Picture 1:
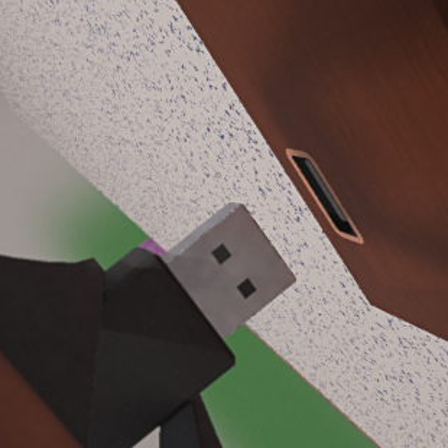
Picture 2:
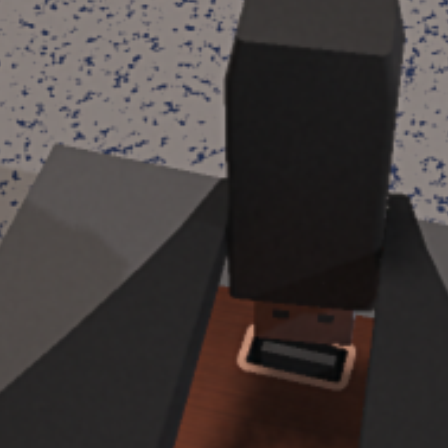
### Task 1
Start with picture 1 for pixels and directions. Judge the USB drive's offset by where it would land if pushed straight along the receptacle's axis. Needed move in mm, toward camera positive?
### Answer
-2 mm
